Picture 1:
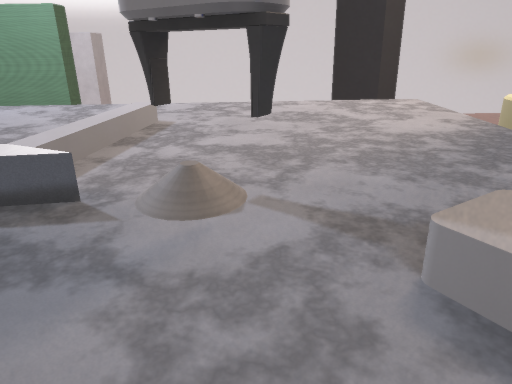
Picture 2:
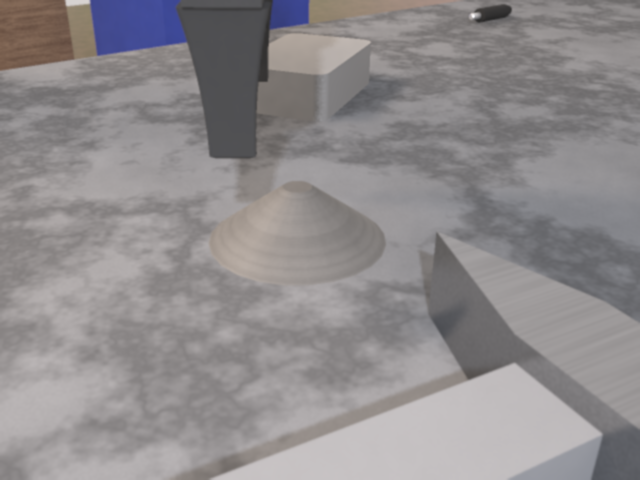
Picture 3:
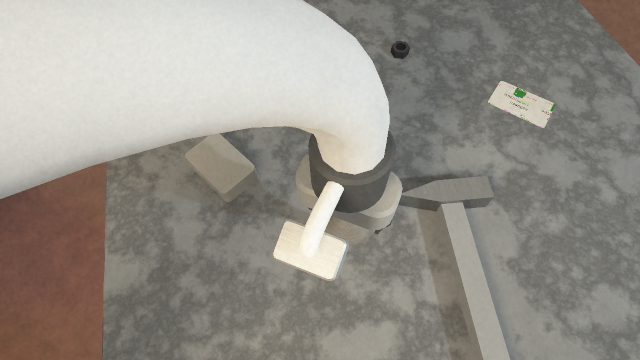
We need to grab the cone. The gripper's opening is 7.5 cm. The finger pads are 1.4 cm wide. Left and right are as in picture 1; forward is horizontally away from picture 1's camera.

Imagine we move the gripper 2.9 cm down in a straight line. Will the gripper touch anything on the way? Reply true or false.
false
